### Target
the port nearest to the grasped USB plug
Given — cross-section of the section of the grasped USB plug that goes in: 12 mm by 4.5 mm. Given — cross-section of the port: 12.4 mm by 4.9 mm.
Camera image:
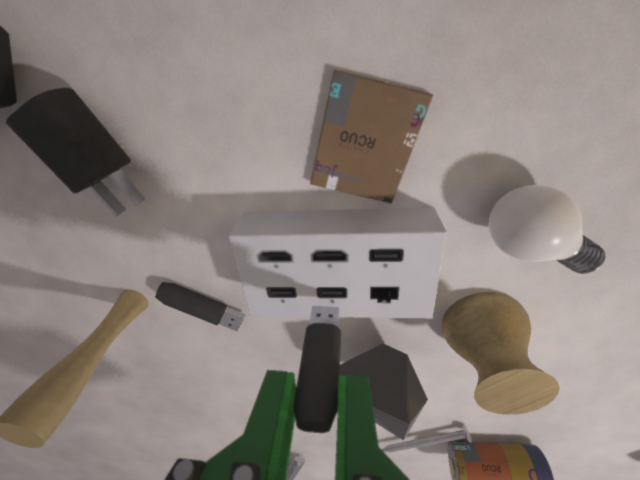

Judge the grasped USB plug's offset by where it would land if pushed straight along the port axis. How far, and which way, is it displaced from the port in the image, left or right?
2.1 mm left
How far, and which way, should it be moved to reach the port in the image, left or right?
2.1 mm right
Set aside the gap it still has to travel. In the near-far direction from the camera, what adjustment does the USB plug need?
Move it nearer the camera.
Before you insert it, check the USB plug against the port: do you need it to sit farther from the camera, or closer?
Closer
